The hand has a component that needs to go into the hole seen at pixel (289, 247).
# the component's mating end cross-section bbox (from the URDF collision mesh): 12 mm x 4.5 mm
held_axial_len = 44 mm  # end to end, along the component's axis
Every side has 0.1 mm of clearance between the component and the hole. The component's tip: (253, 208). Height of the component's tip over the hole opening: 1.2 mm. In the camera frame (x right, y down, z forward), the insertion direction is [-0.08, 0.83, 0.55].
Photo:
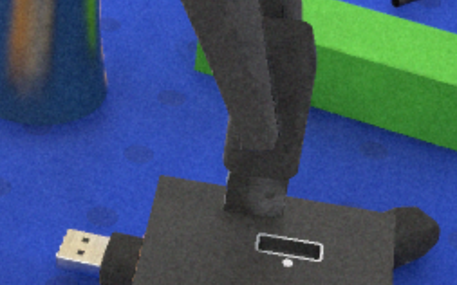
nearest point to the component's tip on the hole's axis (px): (290, 242)
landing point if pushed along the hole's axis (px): (252, 212)
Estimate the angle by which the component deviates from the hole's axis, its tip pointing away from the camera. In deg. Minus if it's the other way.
3
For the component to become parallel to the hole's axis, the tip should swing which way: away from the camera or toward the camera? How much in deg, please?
3° toward
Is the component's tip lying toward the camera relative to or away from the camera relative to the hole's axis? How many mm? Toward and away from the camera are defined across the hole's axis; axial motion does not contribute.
9.0 mm away
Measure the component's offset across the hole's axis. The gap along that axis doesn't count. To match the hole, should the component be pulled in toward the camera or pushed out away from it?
Pulled in
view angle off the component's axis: 49°
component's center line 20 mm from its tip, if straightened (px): (265, 128)
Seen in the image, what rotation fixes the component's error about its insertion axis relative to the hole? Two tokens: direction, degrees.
clockwise 5
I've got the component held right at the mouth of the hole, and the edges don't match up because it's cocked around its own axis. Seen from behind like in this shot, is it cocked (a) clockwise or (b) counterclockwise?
b
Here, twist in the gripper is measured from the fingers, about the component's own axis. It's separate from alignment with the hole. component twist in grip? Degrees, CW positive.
-15°
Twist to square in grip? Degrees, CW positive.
+15°
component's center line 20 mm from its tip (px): (265, 131)
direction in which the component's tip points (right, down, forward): [-0.07, 0.80, 0.59]
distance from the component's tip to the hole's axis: 12.3 mm
